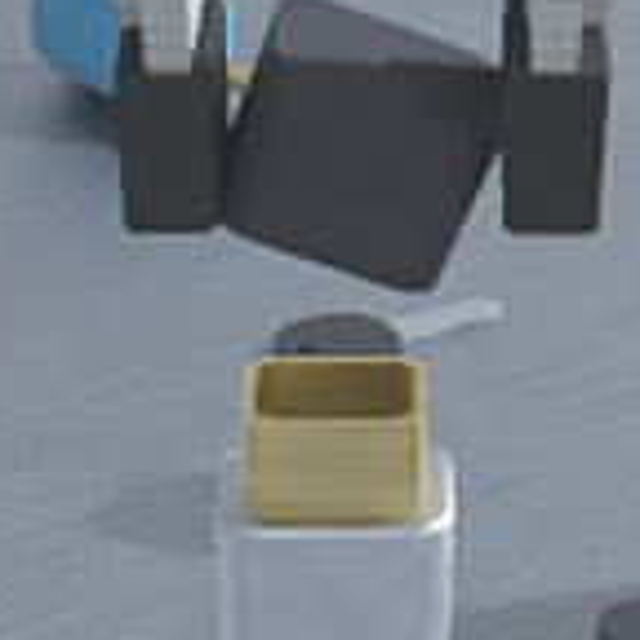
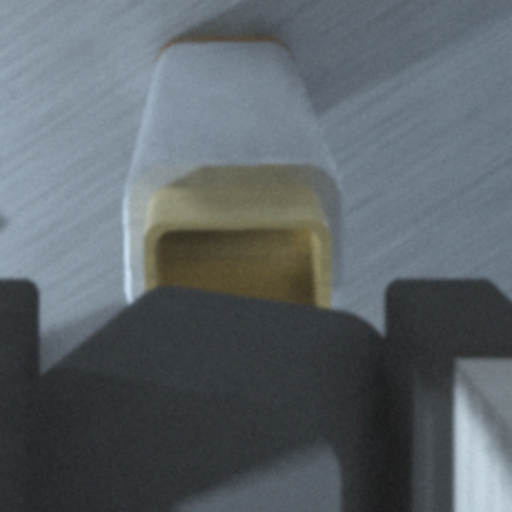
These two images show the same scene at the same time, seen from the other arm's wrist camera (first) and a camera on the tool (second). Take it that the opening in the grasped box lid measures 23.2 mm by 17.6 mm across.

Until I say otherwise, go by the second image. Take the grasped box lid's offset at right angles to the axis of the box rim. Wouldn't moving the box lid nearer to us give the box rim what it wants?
Yes

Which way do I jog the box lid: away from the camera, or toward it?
toward

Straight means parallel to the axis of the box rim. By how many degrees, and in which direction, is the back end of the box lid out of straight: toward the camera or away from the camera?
5°, toward the camera

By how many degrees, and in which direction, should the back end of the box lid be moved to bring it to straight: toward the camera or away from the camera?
5°, away from the camera

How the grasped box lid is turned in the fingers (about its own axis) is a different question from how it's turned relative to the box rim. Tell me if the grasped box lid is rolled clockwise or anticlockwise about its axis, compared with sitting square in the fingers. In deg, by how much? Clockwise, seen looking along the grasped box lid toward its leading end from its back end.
clockwise, 1 deg

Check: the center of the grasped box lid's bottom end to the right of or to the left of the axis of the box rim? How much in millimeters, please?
right, 0.8 mm

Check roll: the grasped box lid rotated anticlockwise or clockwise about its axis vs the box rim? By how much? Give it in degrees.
clockwise, 1 deg

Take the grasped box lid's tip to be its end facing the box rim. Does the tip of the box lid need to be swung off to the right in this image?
No.

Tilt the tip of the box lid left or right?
Left
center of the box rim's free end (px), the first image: [334, 389]
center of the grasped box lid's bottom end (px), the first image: [325, 222]
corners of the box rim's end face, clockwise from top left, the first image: [246, 358], [424, 358], [427, 422], [240, 422]
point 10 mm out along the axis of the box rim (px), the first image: [334, 314]
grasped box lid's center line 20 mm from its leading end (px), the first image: [388, 73]
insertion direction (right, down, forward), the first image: [0.03, 0.84, 0.54]
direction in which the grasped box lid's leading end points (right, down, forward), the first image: [-0.32, 0.75, 0.58]
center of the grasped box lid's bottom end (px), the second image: [254, 405]
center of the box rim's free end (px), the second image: [238, 287]
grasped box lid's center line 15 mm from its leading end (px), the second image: [198, 480]
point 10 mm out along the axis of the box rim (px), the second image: [240, 325]
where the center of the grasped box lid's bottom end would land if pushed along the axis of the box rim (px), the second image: [247, 316]
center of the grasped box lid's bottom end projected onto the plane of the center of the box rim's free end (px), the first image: [326, 375]

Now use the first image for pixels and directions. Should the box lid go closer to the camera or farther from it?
Closer
